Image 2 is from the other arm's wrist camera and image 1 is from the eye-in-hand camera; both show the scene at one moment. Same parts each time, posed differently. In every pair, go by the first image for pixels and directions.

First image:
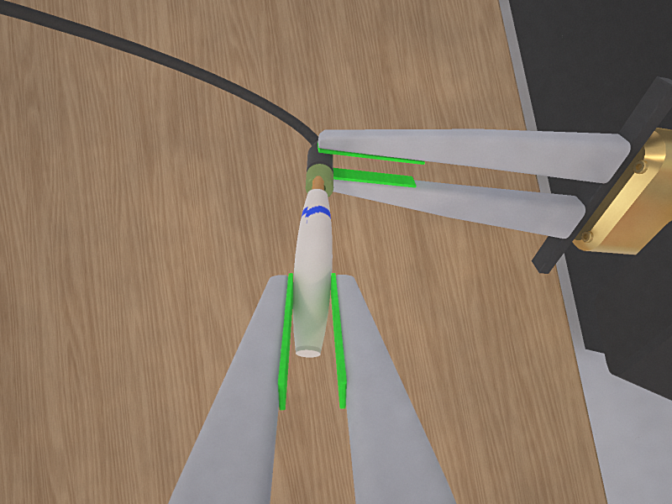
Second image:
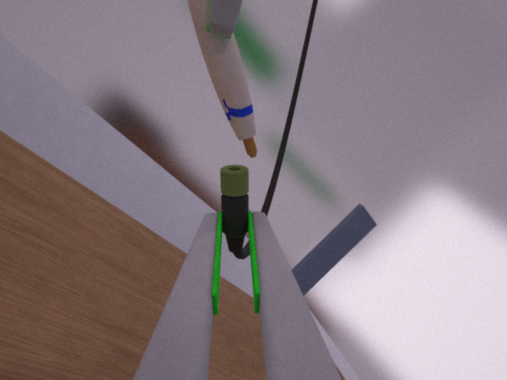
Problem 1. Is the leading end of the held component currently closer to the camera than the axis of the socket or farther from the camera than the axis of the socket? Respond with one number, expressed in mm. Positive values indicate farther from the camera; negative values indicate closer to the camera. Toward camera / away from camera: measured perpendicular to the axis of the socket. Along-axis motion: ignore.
-6.3

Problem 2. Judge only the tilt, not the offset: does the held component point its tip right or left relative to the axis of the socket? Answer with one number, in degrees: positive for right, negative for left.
2

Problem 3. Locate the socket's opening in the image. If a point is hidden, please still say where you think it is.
(319, 188)

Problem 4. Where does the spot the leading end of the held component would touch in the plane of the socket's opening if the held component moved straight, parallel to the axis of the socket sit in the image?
(318, 171)

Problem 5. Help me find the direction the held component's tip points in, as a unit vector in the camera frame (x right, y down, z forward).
[0.02, -0.86, 0.51]

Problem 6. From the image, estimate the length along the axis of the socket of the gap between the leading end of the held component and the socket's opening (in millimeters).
3.6

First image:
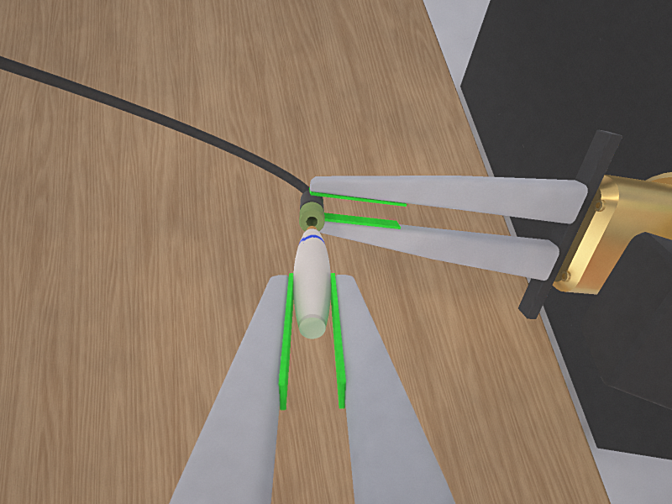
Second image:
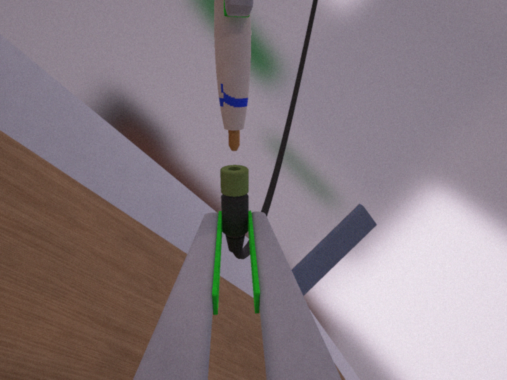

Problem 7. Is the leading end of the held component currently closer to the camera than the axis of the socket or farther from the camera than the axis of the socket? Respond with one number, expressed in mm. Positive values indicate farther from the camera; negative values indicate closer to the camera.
0.0

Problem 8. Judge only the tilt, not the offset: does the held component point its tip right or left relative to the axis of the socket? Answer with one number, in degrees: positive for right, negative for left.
0

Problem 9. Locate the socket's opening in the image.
(311, 222)

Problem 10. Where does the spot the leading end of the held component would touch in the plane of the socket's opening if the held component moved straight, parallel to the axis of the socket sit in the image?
(311, 222)

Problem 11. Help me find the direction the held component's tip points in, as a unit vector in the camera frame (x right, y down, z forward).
[-0.05, -0.45, 0.89]

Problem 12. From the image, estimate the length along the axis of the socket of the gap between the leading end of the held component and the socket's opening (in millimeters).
6.0

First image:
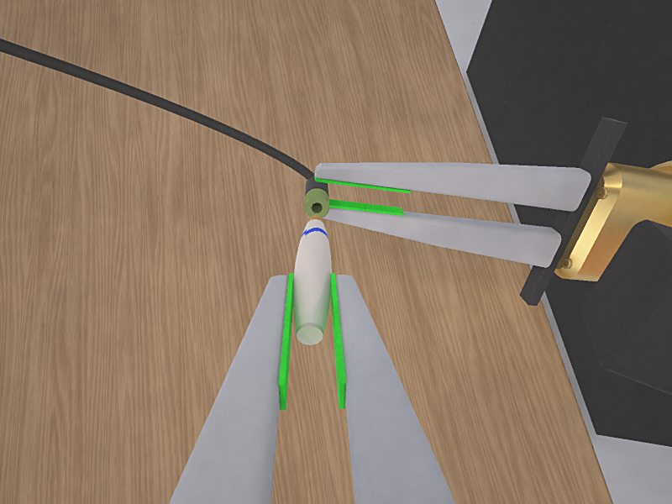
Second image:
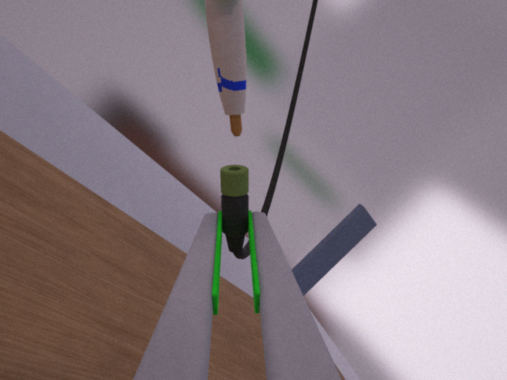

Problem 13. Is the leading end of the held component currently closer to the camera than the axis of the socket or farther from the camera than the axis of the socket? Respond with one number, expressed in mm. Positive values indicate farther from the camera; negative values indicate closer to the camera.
-1.0

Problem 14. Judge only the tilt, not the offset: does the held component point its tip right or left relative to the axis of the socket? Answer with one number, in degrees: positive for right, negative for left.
2

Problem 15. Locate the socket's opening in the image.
(316, 208)

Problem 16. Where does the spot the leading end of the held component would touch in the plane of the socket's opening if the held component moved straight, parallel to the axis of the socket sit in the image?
(315, 205)

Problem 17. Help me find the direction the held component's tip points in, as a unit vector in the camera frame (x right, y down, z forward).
[-0.02, -0.56, 0.83]

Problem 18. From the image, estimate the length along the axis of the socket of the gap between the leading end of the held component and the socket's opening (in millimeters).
10.4
